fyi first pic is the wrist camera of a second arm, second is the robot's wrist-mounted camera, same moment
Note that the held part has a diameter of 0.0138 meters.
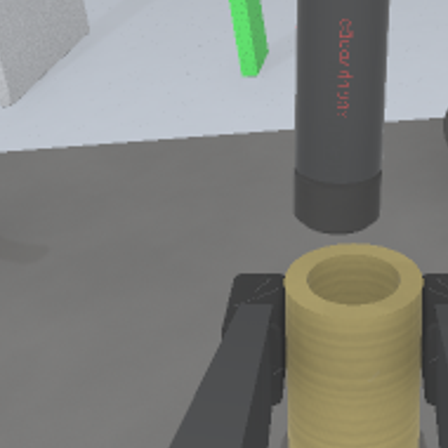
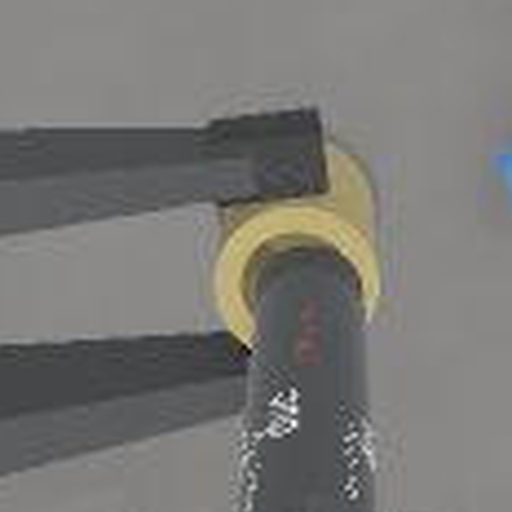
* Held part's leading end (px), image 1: [336, 216]
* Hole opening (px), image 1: [353, 278]
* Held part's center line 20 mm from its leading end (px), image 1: [340, 98]
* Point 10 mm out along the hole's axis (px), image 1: [353, 221]
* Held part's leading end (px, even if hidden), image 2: [310, 291]
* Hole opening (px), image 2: [296, 284]
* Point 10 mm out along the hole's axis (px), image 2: [295, 313]
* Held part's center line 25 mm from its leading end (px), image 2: [309, 379]
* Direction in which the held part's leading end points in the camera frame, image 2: [-0.01, -0.29, 0.96]
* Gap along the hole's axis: 10 mm
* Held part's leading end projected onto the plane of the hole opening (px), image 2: [310, 264]
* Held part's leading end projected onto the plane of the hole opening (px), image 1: [336, 271]
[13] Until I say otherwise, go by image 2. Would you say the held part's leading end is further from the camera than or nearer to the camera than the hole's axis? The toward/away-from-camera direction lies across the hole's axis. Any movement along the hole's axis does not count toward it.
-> Nearer
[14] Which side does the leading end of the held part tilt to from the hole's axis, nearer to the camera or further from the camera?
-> Nearer
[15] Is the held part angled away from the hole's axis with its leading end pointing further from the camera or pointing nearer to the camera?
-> Nearer
